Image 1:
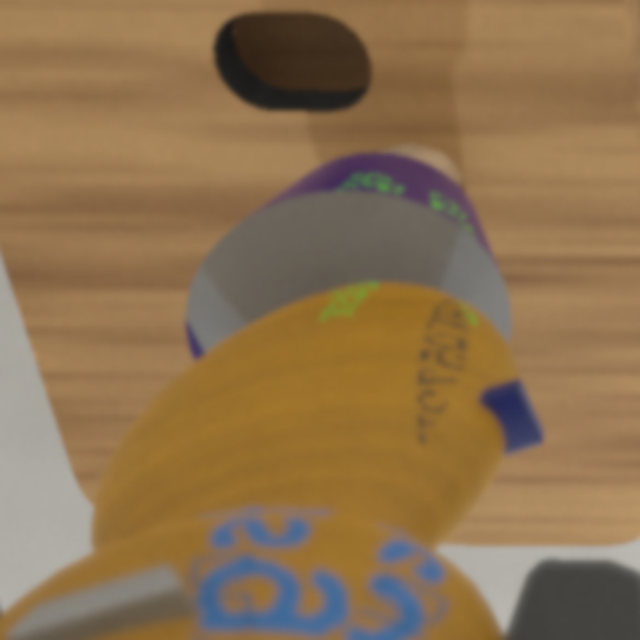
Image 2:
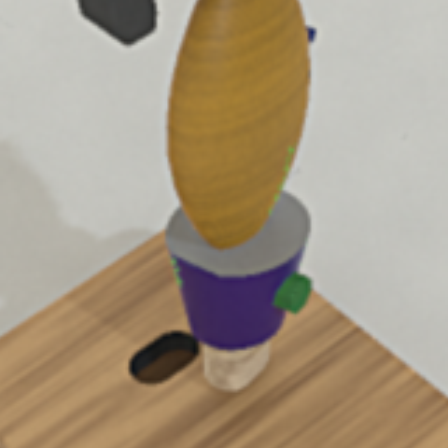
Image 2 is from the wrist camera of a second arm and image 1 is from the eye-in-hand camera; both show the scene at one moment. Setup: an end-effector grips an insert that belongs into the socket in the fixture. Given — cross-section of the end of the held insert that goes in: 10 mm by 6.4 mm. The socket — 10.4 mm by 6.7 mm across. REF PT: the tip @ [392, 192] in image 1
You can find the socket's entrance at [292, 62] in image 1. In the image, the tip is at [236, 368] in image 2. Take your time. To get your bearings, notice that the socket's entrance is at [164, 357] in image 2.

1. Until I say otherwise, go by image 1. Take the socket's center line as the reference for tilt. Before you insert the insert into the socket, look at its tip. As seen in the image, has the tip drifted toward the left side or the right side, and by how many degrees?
The left side, 9 degrees
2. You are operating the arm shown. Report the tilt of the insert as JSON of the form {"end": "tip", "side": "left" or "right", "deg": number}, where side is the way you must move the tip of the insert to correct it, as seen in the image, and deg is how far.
{"end": "tip", "side": "right", "deg": 9}
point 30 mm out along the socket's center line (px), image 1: [114, 267]
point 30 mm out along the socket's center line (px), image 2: [130, 178]
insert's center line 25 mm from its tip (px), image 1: [342, 351]
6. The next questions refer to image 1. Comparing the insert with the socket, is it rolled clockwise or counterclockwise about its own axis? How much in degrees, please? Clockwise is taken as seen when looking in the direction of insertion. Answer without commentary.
15° counterclockwise
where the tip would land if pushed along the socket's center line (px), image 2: [237, 372]
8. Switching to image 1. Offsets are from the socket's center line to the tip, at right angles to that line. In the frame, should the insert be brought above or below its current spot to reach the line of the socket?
Above
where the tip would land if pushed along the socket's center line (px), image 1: [396, 187]
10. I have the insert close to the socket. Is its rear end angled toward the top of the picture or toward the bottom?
Top
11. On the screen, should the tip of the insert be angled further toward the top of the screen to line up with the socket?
Yes
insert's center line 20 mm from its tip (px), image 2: [238, 238]
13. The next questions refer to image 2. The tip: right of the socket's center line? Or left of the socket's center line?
right
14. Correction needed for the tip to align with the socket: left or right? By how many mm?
9 mm left
